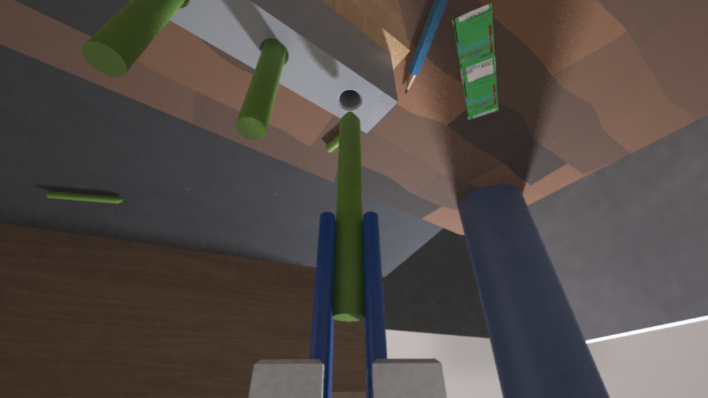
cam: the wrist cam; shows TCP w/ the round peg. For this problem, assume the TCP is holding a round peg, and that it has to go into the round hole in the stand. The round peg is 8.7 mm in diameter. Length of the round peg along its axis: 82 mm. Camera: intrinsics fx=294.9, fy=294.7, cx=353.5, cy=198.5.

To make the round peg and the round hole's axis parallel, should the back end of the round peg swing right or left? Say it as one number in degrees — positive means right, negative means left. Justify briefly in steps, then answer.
Tip at (349, 114)
50 mm back along its center line: (349, 215)
If it were straight, that would be at (349, 213)
The difference has a component of 0.2 px left
At about 3.1 px/mm, that's 0.2 / 3.1 = 0.1 mm
Its back end leans asin(0.1 / 50) = 0° that way
Answer: 0
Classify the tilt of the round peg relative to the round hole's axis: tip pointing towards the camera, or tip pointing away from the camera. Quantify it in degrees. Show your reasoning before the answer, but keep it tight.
If it were straight, the round peg would be seen about 38° from end-on
It's seen about 39° from end-on
Its back end leans 39 - 38 = 1° away from the camera, so its tip points towards the camera
Answer: towards, 1 degree
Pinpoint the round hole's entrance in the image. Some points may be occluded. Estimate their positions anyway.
(349, 100)
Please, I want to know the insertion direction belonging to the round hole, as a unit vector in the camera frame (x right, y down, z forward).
[-0.01, -0.81, 0.59]
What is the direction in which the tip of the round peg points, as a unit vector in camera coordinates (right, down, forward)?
[0.00, -0.82, 0.57]
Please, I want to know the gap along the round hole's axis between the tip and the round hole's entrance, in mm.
8.3 mm
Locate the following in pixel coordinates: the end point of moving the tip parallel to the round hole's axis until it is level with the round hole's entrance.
(349, 102)
